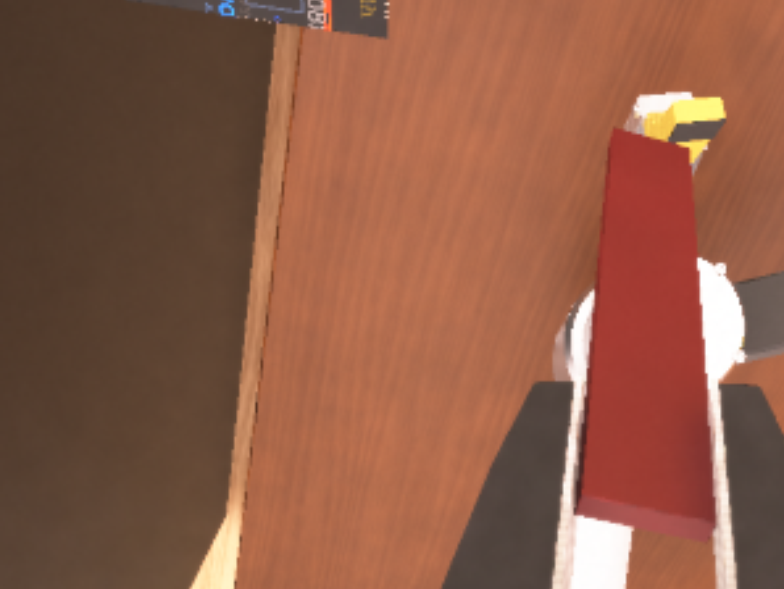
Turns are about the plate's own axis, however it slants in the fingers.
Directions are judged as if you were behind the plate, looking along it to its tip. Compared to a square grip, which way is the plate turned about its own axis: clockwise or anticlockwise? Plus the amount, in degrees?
16° clockwise
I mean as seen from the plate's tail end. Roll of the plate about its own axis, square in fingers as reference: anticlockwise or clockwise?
Clockwise
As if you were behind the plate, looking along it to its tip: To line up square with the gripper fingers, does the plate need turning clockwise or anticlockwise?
Anticlockwise
